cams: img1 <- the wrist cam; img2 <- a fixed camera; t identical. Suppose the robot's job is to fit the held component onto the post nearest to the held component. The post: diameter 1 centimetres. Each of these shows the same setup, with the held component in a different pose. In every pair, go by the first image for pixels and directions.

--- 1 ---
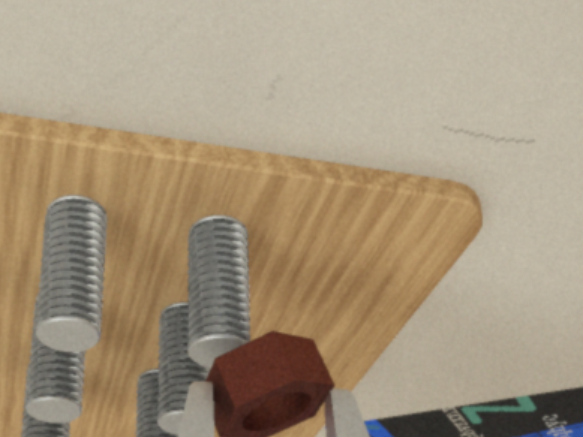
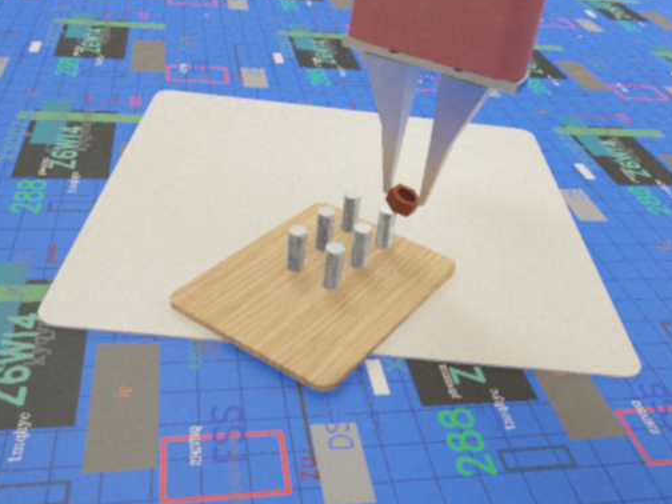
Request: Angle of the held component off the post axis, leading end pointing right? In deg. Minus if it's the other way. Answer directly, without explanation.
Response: -20

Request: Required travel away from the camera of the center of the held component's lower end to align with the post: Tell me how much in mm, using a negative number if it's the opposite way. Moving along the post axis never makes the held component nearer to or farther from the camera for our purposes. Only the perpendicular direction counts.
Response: 1.6
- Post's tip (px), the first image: (219, 353)

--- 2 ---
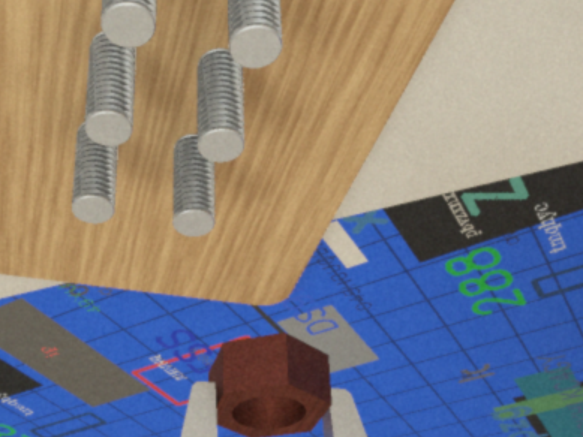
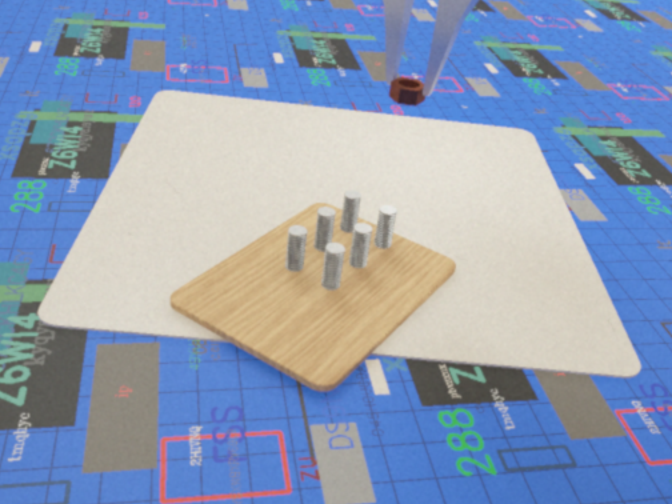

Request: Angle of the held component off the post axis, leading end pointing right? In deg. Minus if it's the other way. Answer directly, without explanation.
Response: 0

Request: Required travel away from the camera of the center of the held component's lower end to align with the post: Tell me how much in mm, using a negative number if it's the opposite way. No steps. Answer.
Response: 0.0
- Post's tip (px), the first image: (255, 48)
